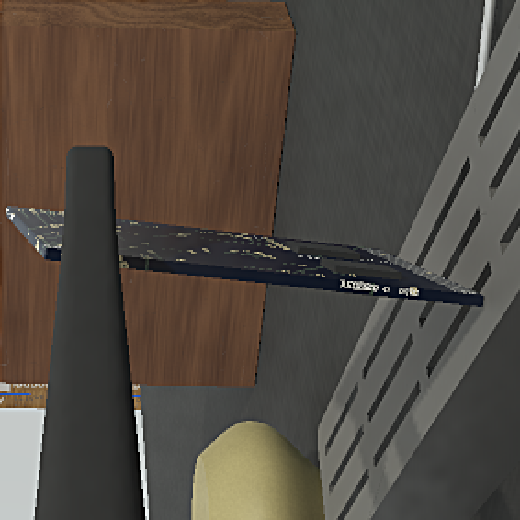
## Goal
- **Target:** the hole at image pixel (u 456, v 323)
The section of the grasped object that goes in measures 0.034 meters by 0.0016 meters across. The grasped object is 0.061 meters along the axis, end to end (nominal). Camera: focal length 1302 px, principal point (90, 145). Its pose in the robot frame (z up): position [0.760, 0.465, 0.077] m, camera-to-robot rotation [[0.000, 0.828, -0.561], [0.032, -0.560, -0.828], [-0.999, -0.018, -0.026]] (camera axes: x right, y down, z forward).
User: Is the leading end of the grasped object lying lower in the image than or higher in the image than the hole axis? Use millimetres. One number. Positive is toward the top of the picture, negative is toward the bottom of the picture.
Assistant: 7.0
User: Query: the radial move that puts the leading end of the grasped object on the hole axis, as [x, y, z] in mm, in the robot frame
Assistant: [7.6, -0.4, 0.0]
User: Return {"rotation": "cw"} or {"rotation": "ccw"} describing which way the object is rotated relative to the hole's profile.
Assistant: {"rotation": "cw"}
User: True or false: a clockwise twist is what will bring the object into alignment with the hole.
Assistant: False
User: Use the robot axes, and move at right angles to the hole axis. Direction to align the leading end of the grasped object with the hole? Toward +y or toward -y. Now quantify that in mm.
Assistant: -y, 0.4 mm
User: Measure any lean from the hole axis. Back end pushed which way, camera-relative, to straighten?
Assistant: Away from the camera.
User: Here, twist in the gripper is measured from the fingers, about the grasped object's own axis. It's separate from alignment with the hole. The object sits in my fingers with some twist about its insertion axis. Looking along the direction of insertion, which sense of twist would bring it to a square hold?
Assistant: Clockwise
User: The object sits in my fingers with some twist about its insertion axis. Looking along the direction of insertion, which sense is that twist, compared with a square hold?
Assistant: Counterclockwise
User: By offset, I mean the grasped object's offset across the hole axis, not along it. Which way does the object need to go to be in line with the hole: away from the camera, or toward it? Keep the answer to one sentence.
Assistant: It needs to go toward the camera.
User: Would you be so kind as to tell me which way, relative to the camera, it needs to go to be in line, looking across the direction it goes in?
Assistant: Toward the camera
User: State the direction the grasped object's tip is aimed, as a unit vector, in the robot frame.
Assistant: [-0.02, -0.22, -0.98]
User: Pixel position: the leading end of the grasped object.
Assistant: (427, 275)
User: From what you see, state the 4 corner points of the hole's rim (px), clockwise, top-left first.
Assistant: (488, 260), (491, 273), (428, 378), (426, 366)
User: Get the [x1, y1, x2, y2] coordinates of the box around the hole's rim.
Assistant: [426, 260, 491, 378]
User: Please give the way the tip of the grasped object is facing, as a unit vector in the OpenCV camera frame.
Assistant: [0.97, 0.12, 0.22]
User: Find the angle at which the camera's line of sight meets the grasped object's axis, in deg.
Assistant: 62.3 degrees
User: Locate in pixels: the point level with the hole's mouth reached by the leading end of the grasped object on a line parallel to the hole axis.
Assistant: (449, 276)
